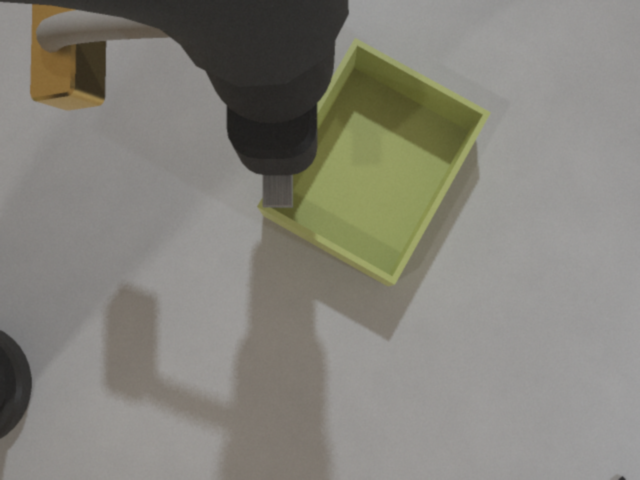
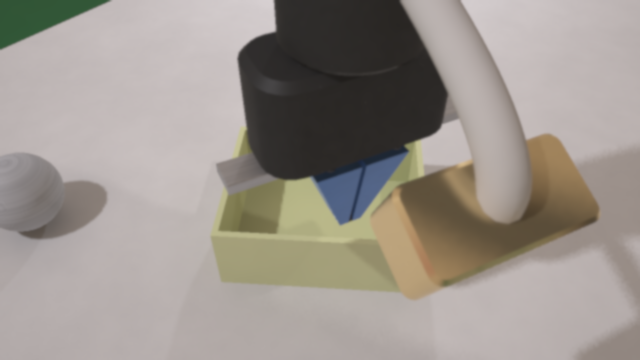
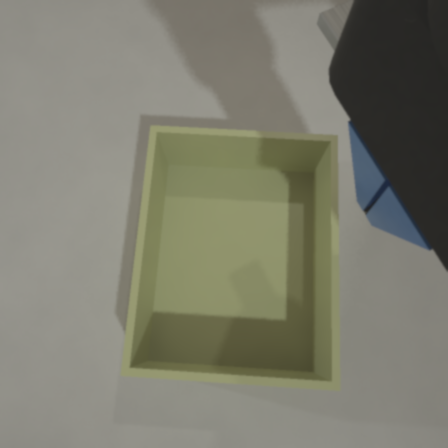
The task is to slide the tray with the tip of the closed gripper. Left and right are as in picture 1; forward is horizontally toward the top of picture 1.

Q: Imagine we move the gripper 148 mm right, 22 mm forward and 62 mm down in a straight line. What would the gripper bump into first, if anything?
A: The tray
